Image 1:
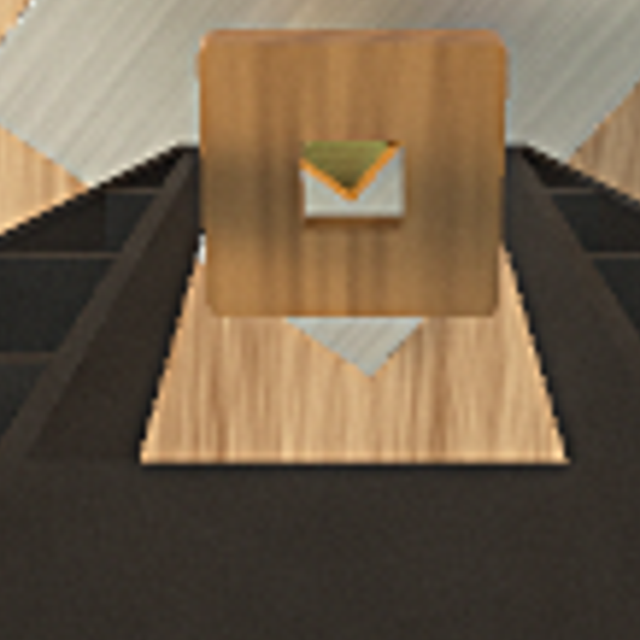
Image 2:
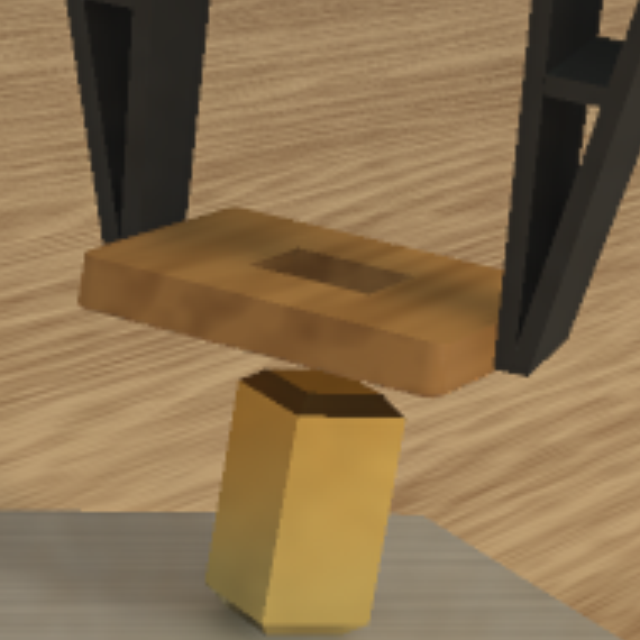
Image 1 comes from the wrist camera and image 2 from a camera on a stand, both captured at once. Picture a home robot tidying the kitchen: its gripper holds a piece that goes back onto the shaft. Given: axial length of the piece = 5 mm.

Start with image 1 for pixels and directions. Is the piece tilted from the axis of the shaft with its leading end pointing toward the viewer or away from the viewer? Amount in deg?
0.0°

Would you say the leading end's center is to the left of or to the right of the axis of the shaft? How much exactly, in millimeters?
1 mm right

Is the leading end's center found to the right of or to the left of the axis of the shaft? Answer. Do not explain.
Right
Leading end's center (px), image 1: (352, 168)
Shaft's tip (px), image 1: (344, 151)
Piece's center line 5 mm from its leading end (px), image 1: (352, 185)
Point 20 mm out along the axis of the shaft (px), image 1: (343, 219)
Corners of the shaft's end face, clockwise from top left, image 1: (338, 109), (389, 146), (349, 192), (299, 156)
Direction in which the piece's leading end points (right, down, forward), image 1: [0.00, -0.37, 0.93]
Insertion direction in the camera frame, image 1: [0.00, -0.37, 0.93]
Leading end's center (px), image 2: (323, 323)
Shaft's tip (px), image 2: (324, 381)
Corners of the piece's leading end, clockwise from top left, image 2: (70, 306), (225, 254), (568, 339), (436, 401)
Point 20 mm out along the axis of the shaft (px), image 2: (359, 178)
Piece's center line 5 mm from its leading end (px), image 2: (332, 272)
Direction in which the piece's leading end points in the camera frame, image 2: [-0.12, 0.96, 0.24]
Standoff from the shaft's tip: 6 mm
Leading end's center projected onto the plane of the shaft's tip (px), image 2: (313, 378)
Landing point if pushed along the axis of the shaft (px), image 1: (352, 151)

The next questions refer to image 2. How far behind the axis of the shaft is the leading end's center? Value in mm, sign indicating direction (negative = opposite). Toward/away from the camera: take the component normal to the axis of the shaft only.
0
